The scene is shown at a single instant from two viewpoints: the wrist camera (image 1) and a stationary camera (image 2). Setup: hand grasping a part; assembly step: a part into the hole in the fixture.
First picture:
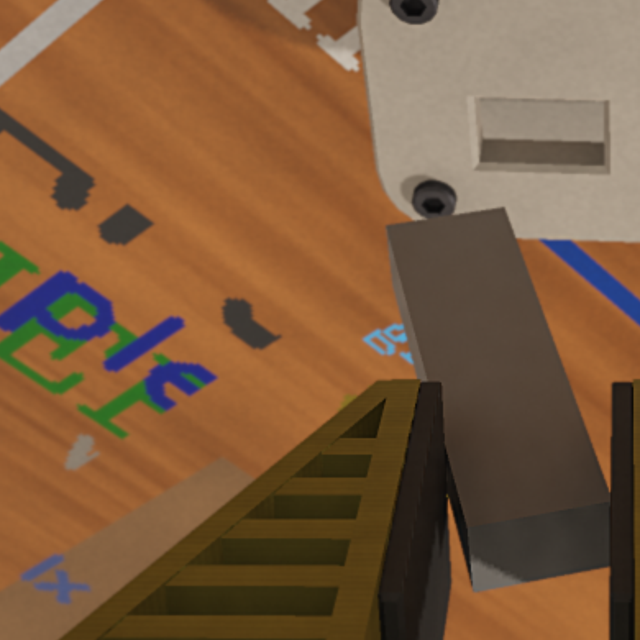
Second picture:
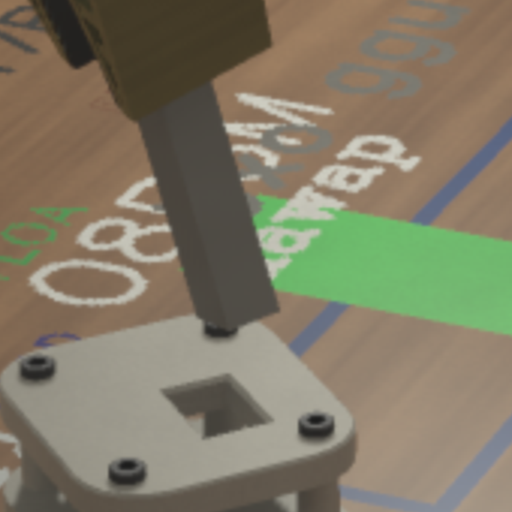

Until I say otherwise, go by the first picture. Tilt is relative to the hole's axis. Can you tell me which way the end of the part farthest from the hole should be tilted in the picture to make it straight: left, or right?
Left
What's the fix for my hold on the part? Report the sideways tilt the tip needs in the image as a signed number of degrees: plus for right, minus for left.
15°
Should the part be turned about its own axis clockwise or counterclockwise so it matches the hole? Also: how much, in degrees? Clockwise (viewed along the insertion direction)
0 degrees
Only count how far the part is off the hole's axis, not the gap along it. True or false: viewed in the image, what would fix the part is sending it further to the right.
True
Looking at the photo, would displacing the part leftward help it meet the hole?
No
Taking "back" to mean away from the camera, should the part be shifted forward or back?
forward
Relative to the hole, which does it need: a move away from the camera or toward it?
toward
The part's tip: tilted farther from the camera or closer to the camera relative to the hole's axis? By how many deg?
farther, 12 degrees
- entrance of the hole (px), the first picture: x=539, y=136
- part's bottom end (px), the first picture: x=448, y=246
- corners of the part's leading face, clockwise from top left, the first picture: x=385, y=225, x=504, y=206, x=508, y=266, x=392, y=285
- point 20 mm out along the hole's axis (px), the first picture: x=520, y=286
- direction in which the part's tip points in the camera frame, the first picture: [-0.23, -0.58, 0.78]
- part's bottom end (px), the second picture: x=238, y=314
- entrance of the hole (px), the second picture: x=216, y=405
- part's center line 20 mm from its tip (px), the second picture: x=188, y=149
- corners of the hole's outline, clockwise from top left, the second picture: x=164, y=391, x=227, y=376, x=268, y=420, x=205, y=435
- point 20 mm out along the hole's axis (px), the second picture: x=211, y=251
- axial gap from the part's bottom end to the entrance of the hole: 15 mm
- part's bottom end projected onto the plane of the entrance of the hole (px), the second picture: x=242, y=430
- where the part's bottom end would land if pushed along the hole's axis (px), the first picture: x=466, y=136
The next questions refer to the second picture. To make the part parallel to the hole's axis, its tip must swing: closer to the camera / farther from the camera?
farther
